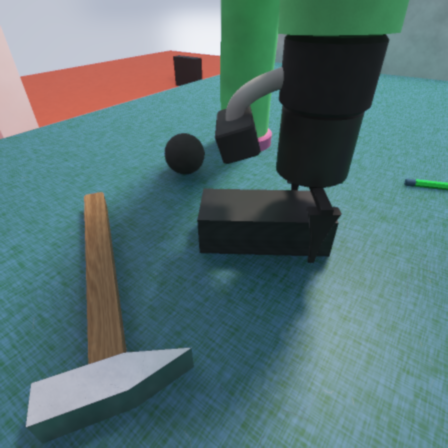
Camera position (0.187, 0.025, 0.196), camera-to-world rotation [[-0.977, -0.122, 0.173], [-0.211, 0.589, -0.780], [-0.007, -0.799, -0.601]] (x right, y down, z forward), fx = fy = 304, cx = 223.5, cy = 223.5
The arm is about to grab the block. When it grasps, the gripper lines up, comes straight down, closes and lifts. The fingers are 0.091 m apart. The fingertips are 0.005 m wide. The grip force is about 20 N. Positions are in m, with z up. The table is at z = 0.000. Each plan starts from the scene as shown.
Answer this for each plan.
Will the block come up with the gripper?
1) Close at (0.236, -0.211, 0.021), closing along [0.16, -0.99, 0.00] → Yes
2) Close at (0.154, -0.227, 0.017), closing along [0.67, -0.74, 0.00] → No
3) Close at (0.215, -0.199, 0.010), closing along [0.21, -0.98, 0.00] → Yes
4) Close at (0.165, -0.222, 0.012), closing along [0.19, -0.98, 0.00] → Yes
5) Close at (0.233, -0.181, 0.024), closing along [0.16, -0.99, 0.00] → No
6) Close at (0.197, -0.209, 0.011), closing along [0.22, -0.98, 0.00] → Yes
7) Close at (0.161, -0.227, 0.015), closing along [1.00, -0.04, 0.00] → No
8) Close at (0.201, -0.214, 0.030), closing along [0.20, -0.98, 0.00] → Yes
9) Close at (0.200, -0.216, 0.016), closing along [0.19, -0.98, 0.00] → Yes
